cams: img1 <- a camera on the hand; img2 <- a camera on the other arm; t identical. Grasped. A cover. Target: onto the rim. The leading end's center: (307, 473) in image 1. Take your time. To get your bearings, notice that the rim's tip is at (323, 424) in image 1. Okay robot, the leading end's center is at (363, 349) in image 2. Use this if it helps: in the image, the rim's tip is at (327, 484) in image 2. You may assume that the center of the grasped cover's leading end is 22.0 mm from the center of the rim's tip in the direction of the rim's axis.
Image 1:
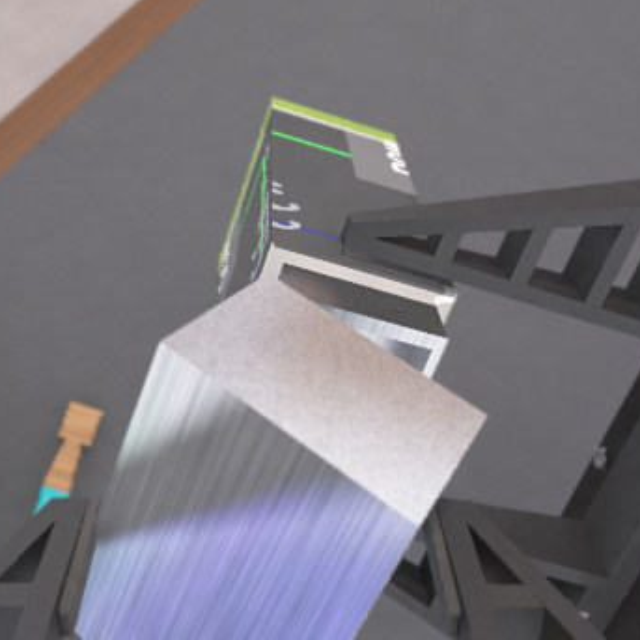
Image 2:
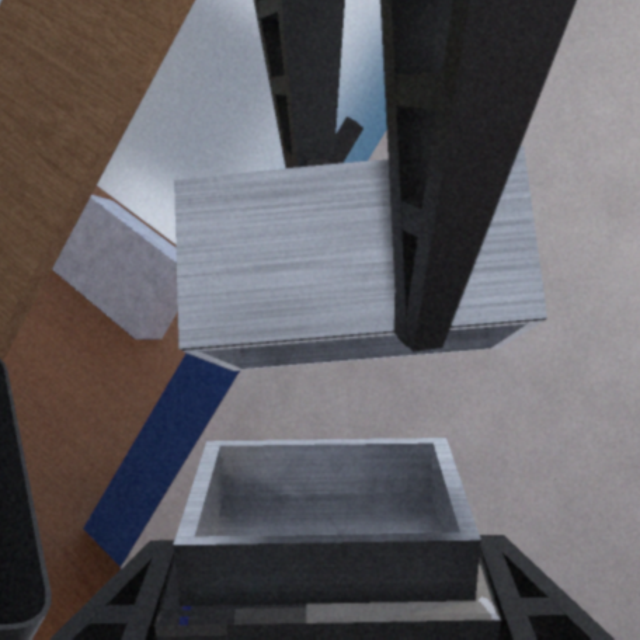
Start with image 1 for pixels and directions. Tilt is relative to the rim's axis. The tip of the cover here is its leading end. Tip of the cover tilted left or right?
Right
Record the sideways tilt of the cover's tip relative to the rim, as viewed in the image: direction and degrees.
Right, 29°
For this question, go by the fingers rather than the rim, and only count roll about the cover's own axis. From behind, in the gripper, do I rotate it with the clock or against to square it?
against
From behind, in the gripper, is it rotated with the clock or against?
with
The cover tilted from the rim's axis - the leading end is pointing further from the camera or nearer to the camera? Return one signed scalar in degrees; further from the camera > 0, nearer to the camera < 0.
+8
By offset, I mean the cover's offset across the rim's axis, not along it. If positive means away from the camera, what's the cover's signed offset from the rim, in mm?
-8.0 mm
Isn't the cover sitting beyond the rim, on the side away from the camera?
No
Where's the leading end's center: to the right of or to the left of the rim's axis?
Left
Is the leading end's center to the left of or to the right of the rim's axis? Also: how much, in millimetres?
Left, 3.1 mm
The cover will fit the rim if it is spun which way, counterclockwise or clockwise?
counterclockwise
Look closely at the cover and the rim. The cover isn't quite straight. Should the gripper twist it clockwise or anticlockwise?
anticlockwise
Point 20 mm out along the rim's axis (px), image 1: (330, 505)
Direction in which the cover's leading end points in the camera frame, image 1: [0.47, -0.24, 0.85]
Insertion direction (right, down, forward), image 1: [-0.02, -0.37, 0.93]
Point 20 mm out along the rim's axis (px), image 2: (326, 376)
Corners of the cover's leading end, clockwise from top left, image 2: (179, 350), (547, 319), (500, 348), (233, 370)
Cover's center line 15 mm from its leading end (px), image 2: (356, 262)
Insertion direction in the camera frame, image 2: [0.00, 0.95, 0.32]
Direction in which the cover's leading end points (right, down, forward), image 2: [0.08, 0.98, -0.19]
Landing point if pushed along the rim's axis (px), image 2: (362, 464)
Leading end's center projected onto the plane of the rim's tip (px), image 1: (302, 387)
